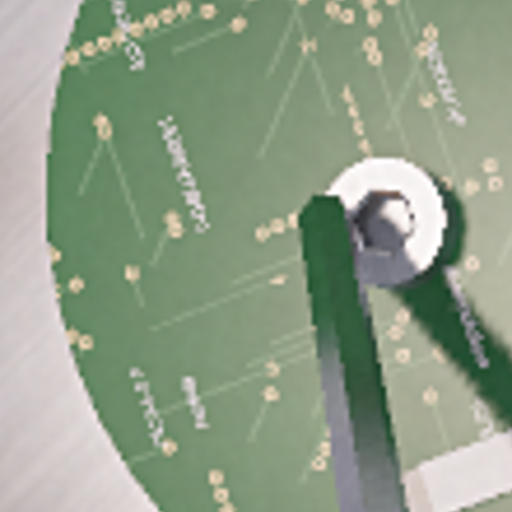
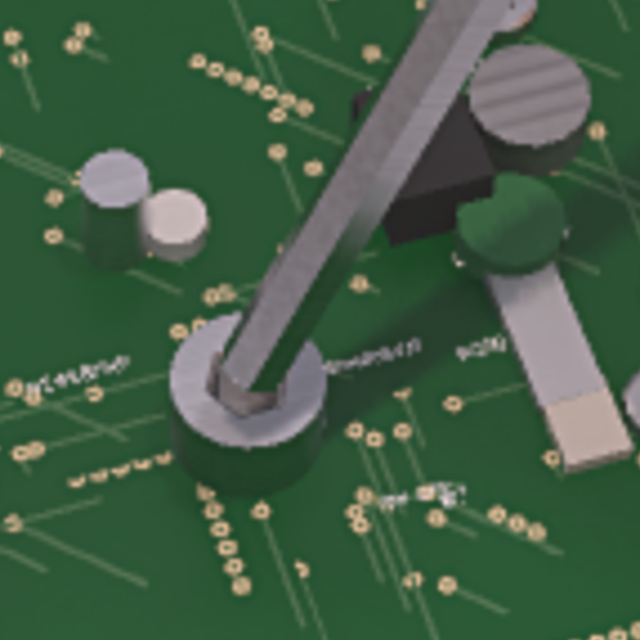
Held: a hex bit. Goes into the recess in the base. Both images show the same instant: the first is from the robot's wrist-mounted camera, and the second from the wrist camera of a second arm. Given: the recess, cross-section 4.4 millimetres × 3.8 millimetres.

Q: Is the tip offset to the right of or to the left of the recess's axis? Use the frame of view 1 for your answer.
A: Left
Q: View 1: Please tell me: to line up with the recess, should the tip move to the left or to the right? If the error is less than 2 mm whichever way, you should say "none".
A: Right
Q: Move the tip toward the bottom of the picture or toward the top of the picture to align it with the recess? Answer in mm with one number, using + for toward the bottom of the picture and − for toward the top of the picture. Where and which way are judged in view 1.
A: 0.0
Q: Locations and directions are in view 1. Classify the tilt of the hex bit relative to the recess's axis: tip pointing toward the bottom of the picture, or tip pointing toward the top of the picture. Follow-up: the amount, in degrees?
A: Up, 22°
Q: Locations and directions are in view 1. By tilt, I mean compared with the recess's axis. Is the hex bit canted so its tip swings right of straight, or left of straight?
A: Left
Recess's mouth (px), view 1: (382, 222)
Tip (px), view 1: (325, 217)
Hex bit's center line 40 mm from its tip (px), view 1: (361, 432)
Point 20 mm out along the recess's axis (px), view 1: (319, 198)
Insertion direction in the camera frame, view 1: [0.26, -0.14, 0.96]
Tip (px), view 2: (248, 371)
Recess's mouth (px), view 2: (248, 379)
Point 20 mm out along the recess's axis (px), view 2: (256, 170)
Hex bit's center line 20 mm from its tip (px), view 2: (407, 104)
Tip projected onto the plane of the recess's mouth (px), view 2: (246, 423)
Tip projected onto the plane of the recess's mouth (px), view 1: (342, 223)
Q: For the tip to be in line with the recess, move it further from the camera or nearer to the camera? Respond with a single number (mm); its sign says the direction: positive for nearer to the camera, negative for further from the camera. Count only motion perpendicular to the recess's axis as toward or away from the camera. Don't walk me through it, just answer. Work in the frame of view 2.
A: -2.9
